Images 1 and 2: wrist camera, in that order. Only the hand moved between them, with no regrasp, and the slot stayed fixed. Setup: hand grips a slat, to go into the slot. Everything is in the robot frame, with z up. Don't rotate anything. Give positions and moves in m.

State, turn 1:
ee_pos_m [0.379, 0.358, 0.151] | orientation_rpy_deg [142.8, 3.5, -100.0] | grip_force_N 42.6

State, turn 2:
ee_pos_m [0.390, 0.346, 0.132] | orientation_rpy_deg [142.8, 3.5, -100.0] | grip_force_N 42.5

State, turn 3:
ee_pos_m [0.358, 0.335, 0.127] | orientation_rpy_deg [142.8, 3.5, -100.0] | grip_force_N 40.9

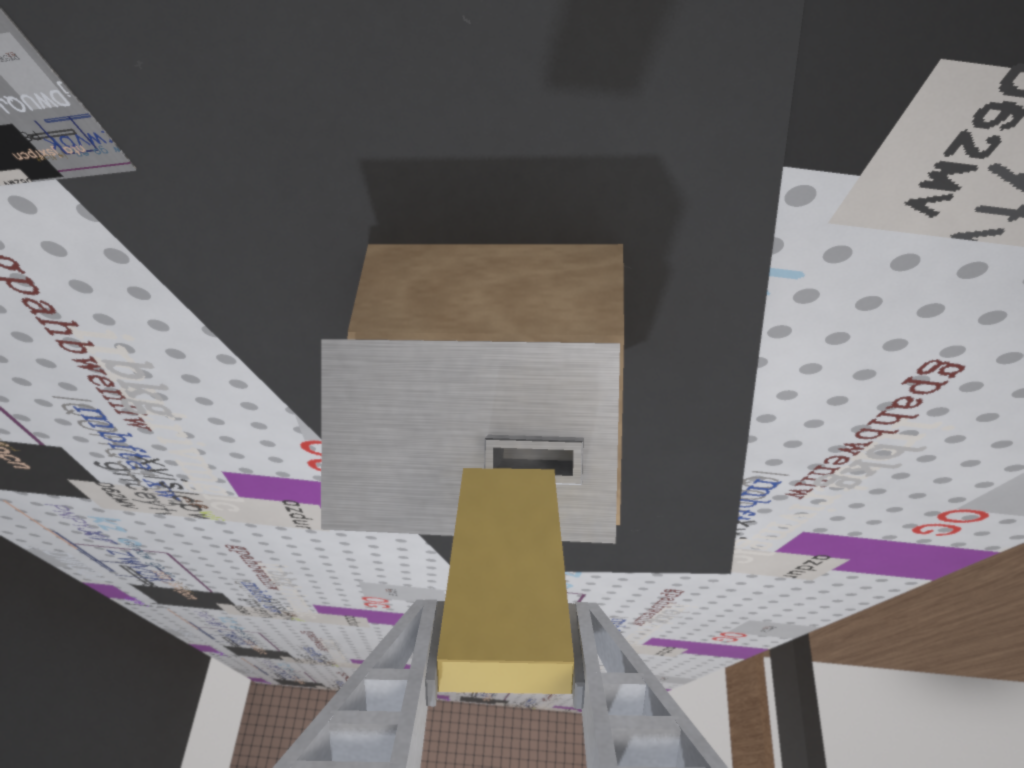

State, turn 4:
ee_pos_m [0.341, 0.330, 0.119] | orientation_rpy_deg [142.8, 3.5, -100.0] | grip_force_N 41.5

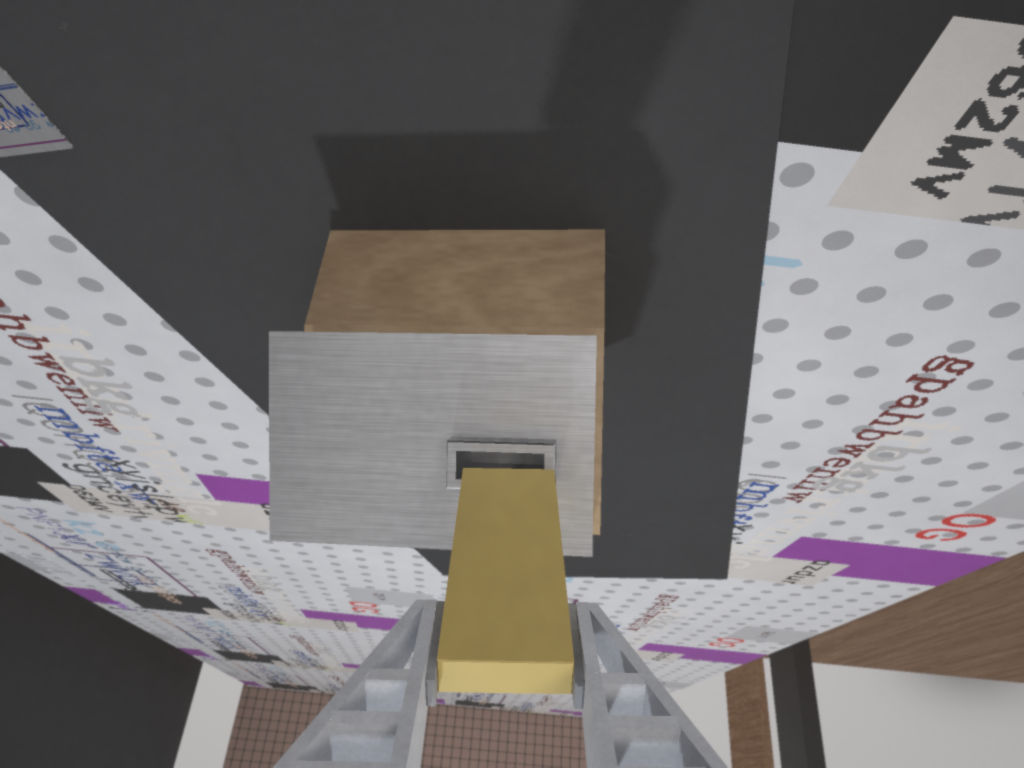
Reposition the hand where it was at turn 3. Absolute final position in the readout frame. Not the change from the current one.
[0.358, 0.335, 0.127]
